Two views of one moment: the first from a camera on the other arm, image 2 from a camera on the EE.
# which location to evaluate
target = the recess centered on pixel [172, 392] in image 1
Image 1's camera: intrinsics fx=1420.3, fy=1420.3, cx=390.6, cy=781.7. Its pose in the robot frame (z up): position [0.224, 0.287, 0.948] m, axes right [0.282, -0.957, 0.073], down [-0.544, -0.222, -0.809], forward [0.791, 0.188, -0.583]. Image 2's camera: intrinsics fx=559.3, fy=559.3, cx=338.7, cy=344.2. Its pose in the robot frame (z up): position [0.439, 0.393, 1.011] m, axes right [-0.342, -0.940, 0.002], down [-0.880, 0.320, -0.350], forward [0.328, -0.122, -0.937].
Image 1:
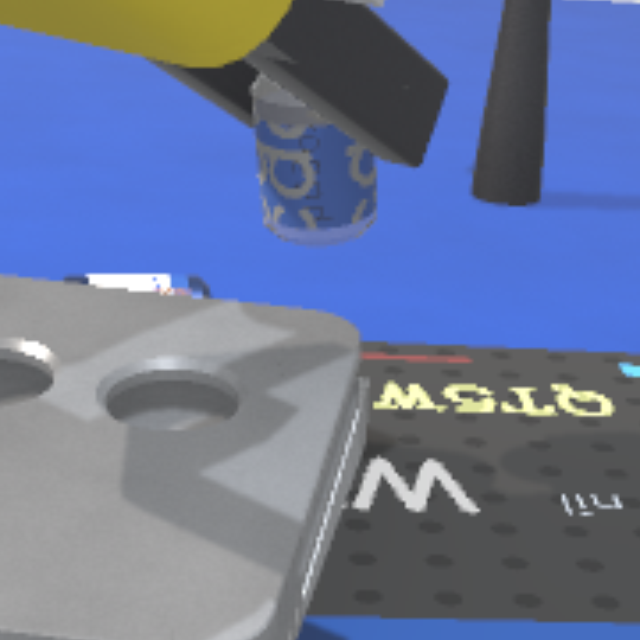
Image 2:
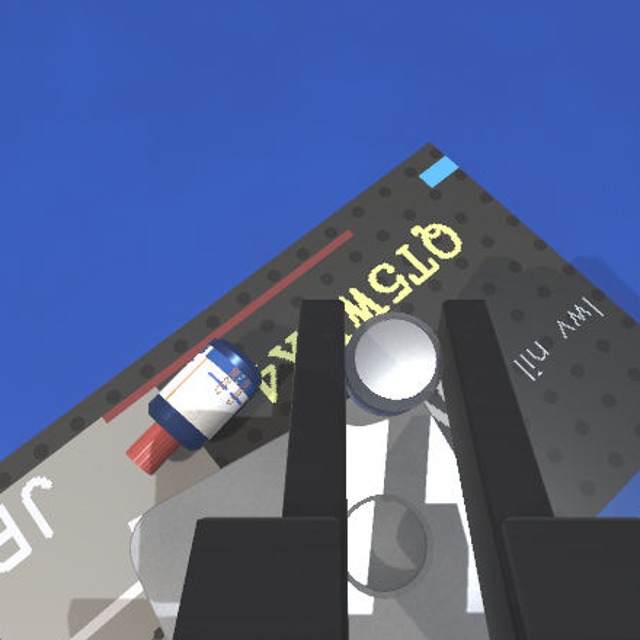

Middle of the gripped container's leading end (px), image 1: [320, 227]
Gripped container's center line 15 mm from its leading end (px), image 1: [315, 140]
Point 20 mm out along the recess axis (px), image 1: [166, 276]
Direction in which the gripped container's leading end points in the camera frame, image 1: [0.03, 0.73, 0.69]
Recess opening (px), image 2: [384, 545]
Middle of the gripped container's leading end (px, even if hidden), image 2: [385, 376]
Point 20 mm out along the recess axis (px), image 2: [398, 554]
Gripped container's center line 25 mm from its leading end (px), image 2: [395, 359]
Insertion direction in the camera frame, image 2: [-0.07, 0.24, 0.97]
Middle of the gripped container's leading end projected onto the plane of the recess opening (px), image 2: [376, 386]
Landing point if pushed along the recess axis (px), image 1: [318, 311]

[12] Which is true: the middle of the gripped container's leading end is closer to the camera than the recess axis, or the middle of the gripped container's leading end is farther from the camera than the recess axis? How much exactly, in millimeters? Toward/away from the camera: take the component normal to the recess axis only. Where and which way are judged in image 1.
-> Farther, 32 mm

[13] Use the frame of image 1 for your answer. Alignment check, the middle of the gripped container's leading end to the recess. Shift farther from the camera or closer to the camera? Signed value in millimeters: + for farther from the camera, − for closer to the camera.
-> -32

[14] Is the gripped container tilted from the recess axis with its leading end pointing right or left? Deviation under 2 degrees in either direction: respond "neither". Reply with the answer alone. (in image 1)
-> Right

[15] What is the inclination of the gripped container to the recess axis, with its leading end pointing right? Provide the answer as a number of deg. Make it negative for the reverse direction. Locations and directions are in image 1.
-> 5
